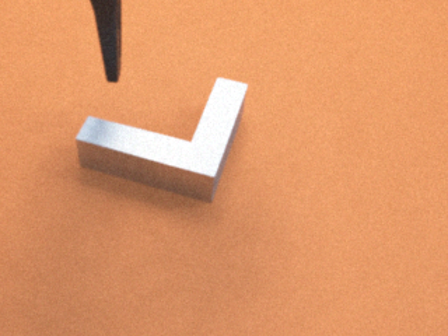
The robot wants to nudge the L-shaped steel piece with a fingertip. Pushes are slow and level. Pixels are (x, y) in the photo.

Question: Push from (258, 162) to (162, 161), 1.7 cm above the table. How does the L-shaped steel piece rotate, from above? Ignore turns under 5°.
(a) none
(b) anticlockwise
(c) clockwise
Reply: c
